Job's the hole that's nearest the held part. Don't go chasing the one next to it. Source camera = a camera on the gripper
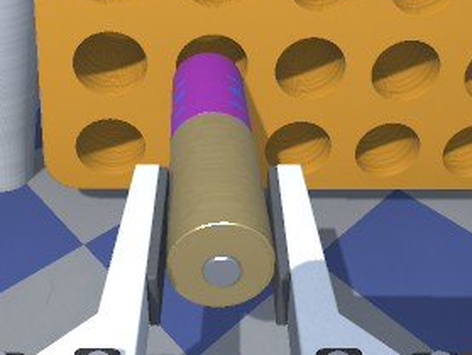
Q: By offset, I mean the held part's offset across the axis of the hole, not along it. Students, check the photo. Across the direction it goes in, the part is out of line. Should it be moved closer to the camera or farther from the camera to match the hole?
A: Closer
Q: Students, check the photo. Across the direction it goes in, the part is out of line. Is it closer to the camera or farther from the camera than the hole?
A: Farther
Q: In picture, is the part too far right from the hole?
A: No
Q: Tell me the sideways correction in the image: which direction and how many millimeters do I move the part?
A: Right, 1.9 mm
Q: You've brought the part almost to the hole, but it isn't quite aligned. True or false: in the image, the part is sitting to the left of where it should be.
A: True
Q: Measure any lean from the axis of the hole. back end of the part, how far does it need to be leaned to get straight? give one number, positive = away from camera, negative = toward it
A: +2°
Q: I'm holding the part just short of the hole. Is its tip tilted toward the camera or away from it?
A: Away from the camera.
